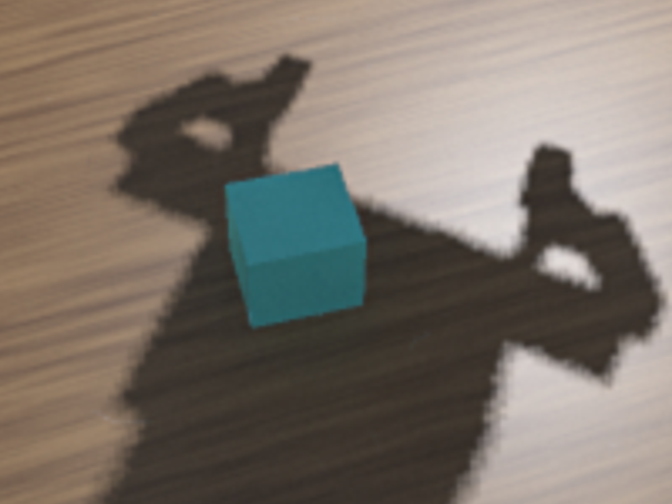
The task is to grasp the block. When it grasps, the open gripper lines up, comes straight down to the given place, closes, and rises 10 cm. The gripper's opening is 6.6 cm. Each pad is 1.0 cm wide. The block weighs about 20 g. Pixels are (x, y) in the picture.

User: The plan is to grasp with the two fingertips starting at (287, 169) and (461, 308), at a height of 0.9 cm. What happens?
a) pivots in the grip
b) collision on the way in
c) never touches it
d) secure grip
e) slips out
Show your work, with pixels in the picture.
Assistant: Way in: clear.
The fingers overlap it by 1.8 cm from their tips.
They meet a corner or a slope.
That's too steep for friction to hold.
Answer: e
